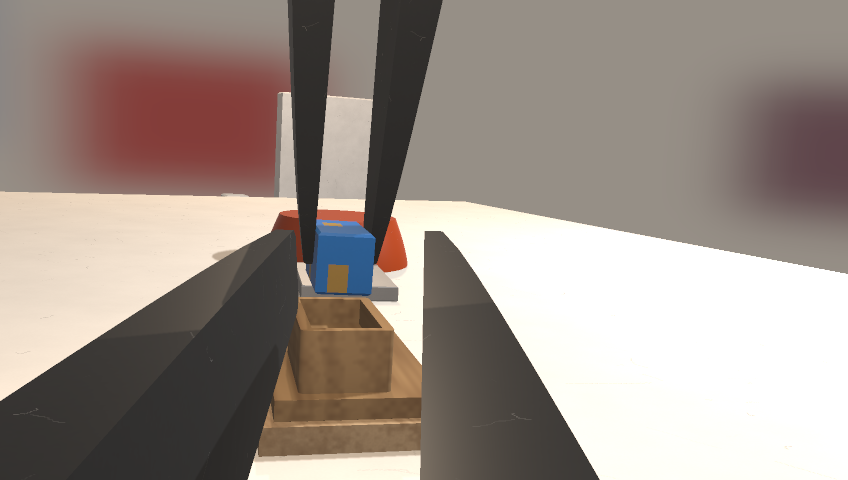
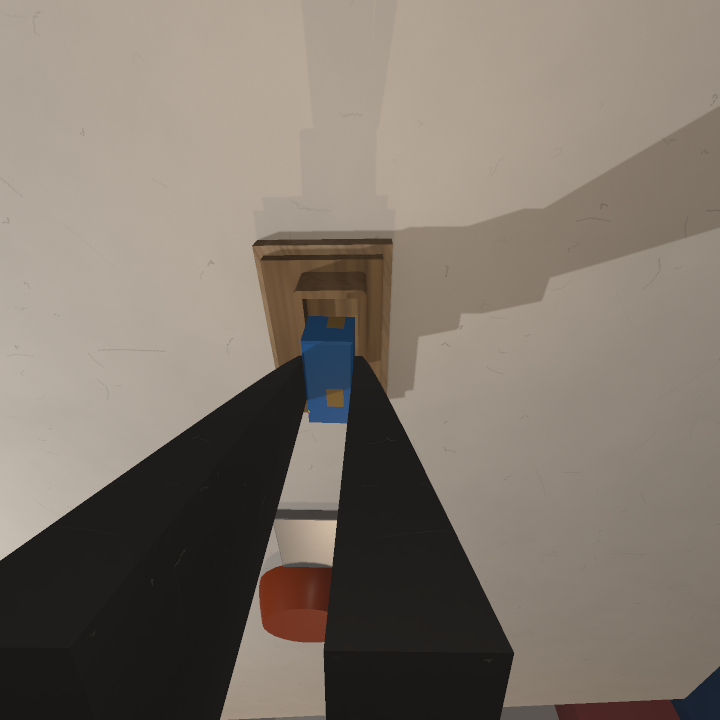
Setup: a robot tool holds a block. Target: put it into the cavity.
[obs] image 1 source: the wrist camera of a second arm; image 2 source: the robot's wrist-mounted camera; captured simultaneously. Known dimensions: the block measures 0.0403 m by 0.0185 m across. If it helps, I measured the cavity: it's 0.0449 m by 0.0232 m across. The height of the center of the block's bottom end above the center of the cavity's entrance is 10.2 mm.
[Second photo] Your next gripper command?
It's lined up and straight, so push it straight in.
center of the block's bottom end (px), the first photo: [336, 283]
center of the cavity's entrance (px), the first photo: [338, 312]
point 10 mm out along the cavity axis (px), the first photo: [339, 284]
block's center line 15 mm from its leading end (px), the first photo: [339, 241]
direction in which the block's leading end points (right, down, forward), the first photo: [-0.08, 0.99, 0.12]
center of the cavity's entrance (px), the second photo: [332, 344]
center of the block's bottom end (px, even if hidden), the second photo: [333, 357]
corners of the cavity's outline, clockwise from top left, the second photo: [302, 299], [357, 298], [359, 382], [312, 382]
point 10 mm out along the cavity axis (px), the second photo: [331, 356]
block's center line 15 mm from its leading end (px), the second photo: [330, 378]
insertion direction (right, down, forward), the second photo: [0.01, -0.58, 0.82]
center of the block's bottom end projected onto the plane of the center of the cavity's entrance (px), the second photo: [335, 344]
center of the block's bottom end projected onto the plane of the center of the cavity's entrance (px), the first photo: [334, 312]

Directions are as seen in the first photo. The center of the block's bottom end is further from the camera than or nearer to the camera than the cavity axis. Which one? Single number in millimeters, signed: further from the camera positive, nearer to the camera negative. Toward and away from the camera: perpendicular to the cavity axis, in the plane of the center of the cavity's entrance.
-0.2

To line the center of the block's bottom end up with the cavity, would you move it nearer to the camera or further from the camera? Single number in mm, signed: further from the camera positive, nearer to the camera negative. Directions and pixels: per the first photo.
0.2
